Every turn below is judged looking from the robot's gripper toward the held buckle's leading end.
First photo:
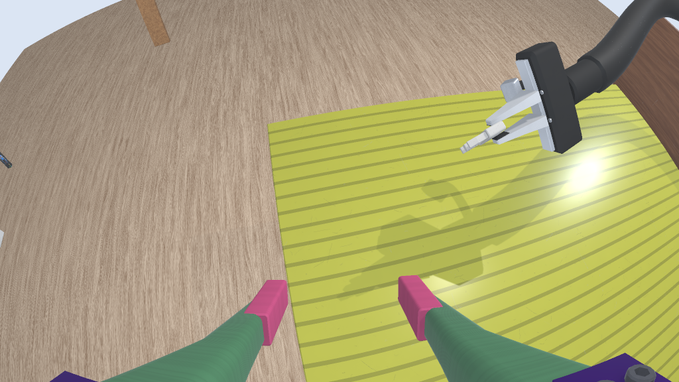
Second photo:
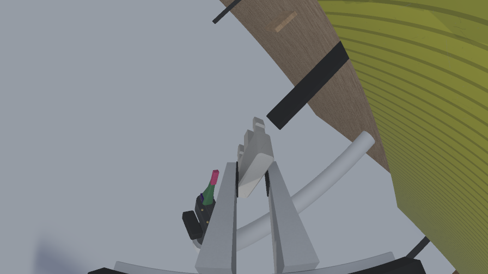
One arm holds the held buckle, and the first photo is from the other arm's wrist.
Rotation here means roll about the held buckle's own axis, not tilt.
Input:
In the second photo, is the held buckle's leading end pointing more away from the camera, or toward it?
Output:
Away
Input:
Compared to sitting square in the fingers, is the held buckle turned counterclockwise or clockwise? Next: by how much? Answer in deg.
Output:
Clockwise, 26°
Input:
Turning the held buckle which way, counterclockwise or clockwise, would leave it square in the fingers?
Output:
Counterclockwise
